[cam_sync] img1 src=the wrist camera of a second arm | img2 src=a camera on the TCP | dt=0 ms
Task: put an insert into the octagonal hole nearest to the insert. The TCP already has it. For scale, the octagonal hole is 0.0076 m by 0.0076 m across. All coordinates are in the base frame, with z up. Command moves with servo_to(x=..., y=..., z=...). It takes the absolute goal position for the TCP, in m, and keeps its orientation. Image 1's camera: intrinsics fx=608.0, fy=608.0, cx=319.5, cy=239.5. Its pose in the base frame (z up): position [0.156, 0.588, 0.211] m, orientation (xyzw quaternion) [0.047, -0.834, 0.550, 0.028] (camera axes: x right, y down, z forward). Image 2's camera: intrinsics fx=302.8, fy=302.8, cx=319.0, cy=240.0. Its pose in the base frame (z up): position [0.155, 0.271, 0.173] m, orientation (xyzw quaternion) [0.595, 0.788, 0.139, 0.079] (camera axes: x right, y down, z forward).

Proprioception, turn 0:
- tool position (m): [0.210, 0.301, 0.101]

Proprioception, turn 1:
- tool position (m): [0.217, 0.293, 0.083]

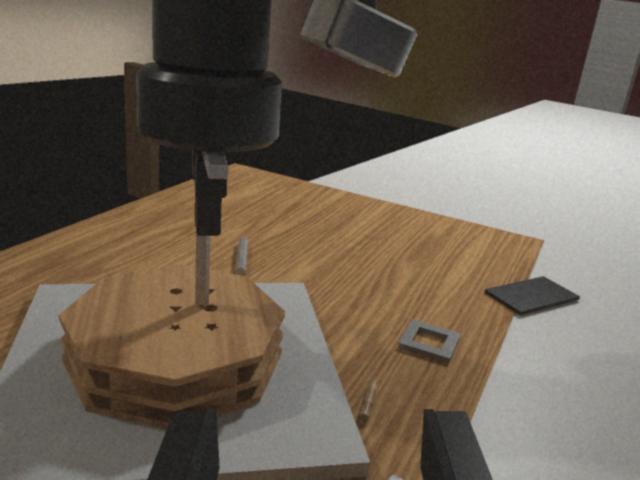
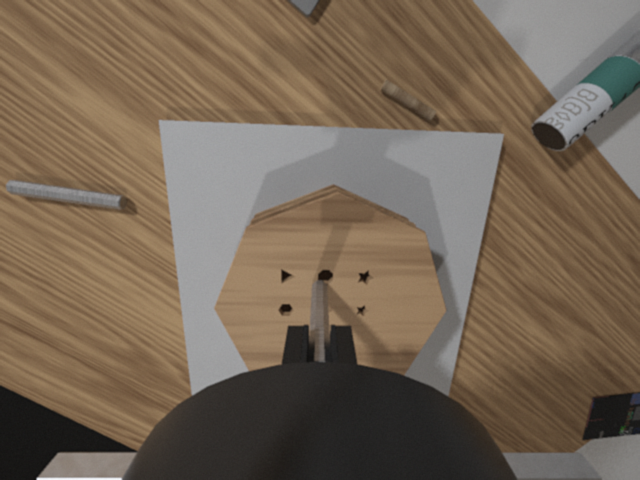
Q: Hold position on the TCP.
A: servo_to(x=0.217, y=0.293, z=0.083)
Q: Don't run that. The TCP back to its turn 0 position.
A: servo_to(x=0.210, y=0.301, z=0.101)
